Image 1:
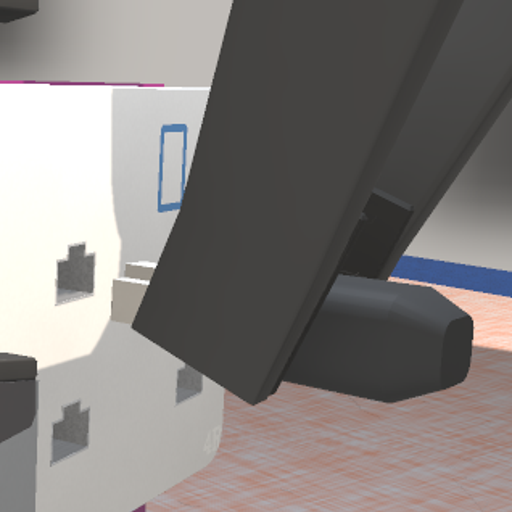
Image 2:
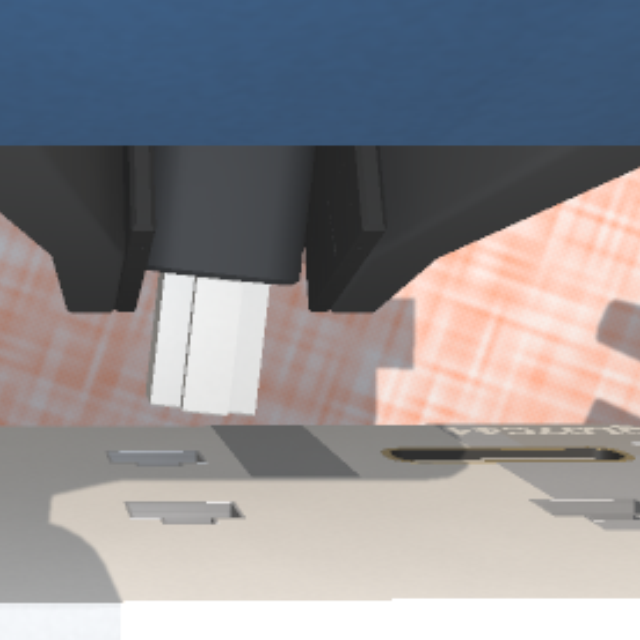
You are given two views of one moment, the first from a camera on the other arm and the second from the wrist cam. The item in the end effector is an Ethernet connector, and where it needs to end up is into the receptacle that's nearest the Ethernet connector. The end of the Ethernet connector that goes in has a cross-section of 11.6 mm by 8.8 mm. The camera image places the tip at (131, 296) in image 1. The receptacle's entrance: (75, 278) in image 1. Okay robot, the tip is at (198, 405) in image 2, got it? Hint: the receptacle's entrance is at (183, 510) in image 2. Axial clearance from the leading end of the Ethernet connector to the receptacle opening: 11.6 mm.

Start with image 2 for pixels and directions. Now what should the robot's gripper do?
Swing the Ethernet connector's rear end 6° left, pivoting on its tip. Move the Ethernet connector 1.6 mm left and 1.5 mm closer to the camera. Then push it straight in.
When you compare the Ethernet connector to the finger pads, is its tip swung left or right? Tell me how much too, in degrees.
6° left
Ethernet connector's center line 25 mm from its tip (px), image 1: (275, 320)
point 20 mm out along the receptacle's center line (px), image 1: (185, 293)
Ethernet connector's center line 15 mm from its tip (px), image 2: (213, 274)
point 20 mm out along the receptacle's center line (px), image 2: (184, 333)
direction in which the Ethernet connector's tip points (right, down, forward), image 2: [-0.11, 0.99, 0.04]
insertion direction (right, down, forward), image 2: [0.00, 1.00, 0.04]
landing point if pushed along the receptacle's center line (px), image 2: (198, 507)
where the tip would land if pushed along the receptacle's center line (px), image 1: (69, 287)
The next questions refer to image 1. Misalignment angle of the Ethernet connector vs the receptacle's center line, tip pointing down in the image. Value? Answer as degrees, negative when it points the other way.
-1
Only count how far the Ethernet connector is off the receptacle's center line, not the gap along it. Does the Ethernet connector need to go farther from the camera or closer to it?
Farther from the camera, by 1.5 mm.
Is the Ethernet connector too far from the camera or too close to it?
Too close to the camera, by 1.5 mm.
